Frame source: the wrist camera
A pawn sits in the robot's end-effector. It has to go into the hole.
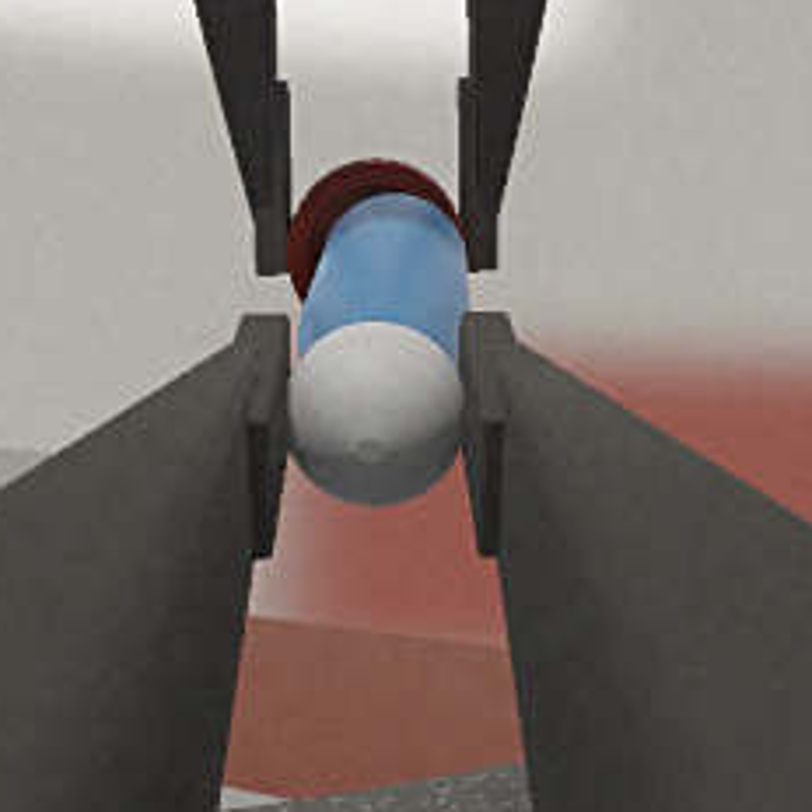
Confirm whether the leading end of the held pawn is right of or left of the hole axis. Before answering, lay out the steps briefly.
Leading end at (395, 263), hole at (376, 254)
Gap along the axis ≈ 4.6 mm
Pushed straight in, it lands at (394, 261)
Its miss has a component of 18.3 px right
Scale that way ≈ 5.79 px/mm
Offset = 18.3 / 5.79 = 3.2 mm
So: Right
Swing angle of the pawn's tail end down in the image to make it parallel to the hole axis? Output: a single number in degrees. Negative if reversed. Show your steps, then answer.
Leading end at (395, 263)
50 mm back along its center line: (382, 360)
If it were straight, that would be at (401, 289)
The difference has a component of 72.4 px down in the image
At about 7.63 px/mm, that's 72.4 / 7.63 = 9.5 mm
Its tail end leans asin(9.5 / 50) = 11° that way, so its leading end points up in the image
So: -11
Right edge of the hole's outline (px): (446, 255)
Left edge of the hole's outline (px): (306, 254)
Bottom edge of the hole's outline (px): (376, 324)
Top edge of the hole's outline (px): (376, 184)
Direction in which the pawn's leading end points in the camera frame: [0.08, -0.26, 0.96]
